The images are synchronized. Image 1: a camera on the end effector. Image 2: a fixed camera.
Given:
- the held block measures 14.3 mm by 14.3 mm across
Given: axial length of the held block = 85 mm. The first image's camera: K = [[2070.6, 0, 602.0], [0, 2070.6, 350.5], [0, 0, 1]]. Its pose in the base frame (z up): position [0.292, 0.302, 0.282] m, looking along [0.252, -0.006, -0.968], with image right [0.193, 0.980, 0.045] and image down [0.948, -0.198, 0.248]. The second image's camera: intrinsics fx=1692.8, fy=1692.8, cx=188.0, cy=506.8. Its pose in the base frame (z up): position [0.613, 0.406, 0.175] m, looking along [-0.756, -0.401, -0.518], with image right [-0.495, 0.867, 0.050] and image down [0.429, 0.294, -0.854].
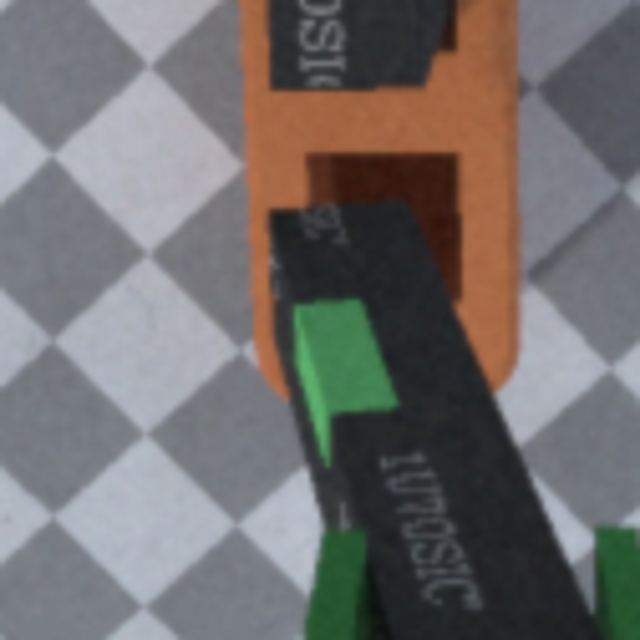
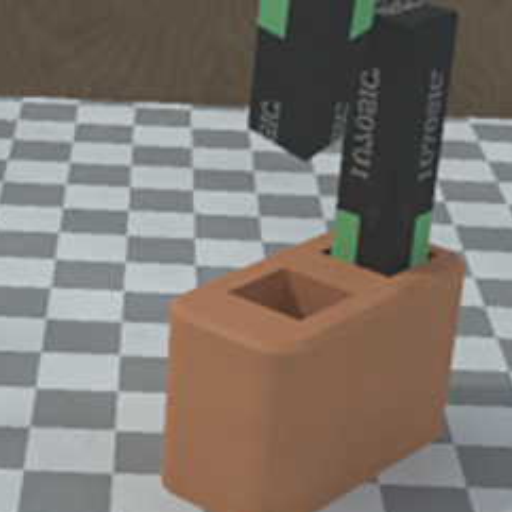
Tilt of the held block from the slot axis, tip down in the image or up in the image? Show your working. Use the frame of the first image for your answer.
Tip at (338, 265)
50 mm back along its center line: (425, 516)
If it were straight, that would be at (289, 396)
The difference has a component of 131.0 px down in the image
At about 11.76 px/mm, that's 131.0 / 11.76 = 11.1 mm
Its rear end leans asin(11.1 / 50) = 13° that way, so its tip points up in the image
Final answer: Up

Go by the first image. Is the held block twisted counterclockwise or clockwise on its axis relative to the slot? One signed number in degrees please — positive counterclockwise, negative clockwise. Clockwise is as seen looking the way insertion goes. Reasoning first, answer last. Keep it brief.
Across its tip, its midline runs from (275, 270) to (400, 261)
Matched to the slot, that would run from (275, 270) to (400, 261)
So it's rolled about 0°
Final answer: 0

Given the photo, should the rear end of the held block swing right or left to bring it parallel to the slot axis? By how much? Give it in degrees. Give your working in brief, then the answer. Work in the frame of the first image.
Tip at (338, 265)
50 mm back along its center line: (425, 516)
If it were straight, that would be at (289, 396)
The difference has a component of 130.7 px right
At about 12.35 px/mm, that's 130.7 / 12.35 = 10.6 mm
Its rear end leans asin(10.6 / 50) = 12° that way, so its tip points left
Final answer: 12° left

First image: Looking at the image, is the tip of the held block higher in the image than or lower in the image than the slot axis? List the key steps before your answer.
Tip at (338, 265), slot at (384, 227)
Gap along the axis ≈ 31.4 mm
Pushed straight in, it lands at (359, 210)
Its miss has a component of 17.5 px up in the image
Scale that way ≈ 8.33 px/mm
Offset = 17.5 / 8.33 = 2.1 mm
Final answer: Higher

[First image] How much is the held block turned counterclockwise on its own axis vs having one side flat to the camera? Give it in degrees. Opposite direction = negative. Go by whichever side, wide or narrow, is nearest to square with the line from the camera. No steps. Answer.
-16
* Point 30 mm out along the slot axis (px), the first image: (368, 282)
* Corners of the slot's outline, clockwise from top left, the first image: (305, 152), (459, 151), (462, 301), (310, 302)
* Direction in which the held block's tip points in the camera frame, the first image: [-0.25, -0.45, 0.86]
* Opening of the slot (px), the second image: (291, 293)
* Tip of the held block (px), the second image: (299, 131)
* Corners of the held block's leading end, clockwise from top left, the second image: (251, 130), (295, 102), (348, 132), (304, 162)
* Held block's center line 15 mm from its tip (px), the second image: (309, 63)
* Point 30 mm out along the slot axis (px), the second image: (304, 145)
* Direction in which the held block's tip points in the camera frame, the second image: [-0.06, 0.65, 0.75]
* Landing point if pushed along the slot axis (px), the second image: (286, 285)

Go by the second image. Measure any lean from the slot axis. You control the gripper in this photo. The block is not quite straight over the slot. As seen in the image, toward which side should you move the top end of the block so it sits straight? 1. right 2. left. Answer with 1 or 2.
2
